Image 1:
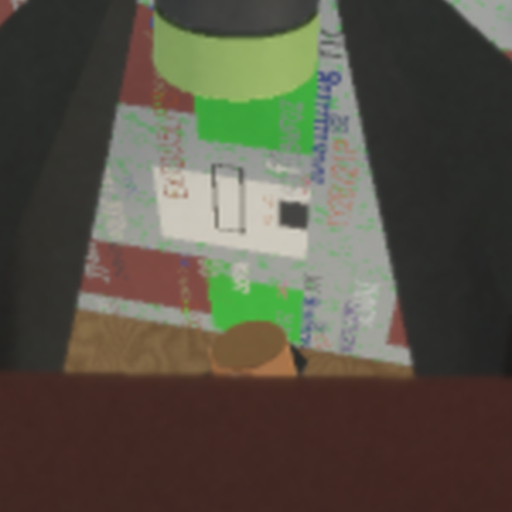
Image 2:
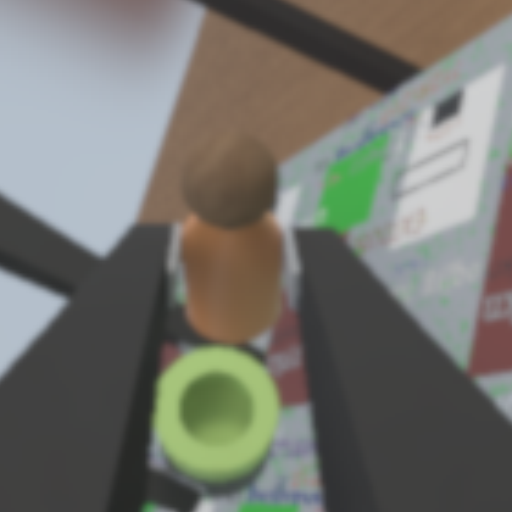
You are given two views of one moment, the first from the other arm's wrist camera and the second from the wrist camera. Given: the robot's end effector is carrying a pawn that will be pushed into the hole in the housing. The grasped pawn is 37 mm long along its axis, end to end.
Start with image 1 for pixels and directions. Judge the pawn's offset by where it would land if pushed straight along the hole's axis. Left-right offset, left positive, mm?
-3.6 mm
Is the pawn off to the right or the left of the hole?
It's off to the right.
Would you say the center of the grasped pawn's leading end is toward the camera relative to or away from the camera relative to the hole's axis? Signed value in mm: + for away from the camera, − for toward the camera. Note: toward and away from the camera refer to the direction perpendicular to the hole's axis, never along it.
1.4
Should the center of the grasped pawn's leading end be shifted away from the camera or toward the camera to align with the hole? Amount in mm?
toward, 1.4 mm
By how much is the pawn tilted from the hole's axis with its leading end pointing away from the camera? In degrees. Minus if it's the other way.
9
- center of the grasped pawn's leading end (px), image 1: (247, 342)
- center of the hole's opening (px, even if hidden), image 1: (235, 61)
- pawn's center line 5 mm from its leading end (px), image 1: (253, 364)
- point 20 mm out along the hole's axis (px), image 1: (233, 161)
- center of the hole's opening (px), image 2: (216, 408)
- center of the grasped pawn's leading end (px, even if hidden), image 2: (233, 304)
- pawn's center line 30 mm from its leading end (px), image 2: (230, 181)
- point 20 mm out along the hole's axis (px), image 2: (216, 385)
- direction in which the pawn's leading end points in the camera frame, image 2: [0.03, 0.64, 0.77]
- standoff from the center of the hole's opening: 62.2 mm
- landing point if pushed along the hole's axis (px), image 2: (228, 396)
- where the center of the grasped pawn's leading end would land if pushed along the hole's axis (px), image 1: (256, 58)
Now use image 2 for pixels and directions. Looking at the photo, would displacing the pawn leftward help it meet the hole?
Yes
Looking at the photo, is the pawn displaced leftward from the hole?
No
